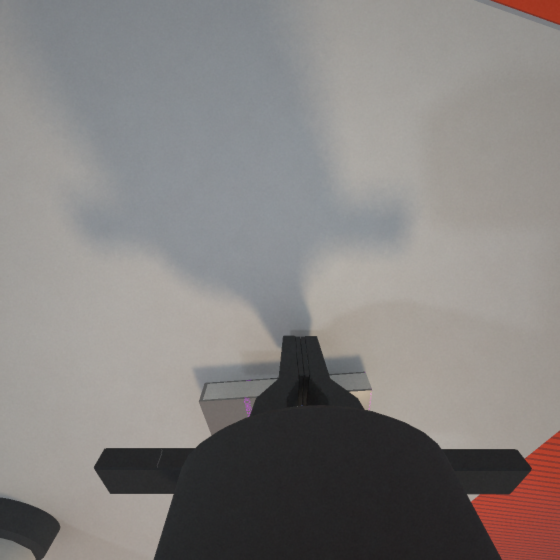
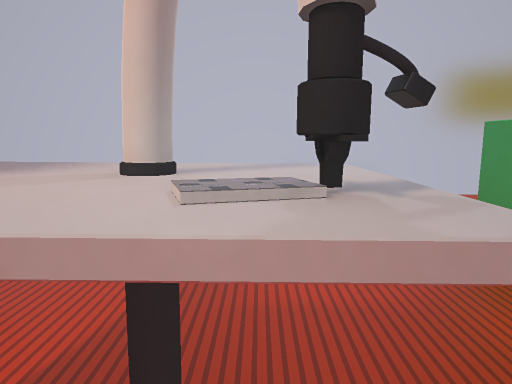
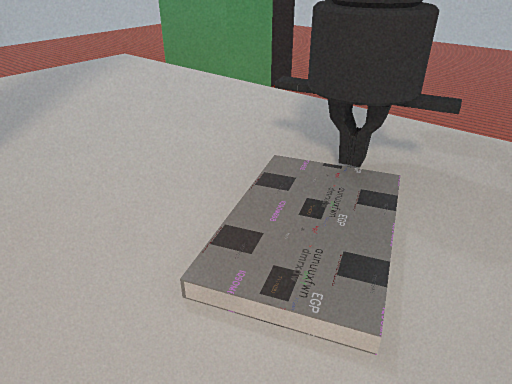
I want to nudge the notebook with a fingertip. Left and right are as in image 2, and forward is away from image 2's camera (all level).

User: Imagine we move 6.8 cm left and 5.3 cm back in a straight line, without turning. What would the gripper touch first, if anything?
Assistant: The notebook
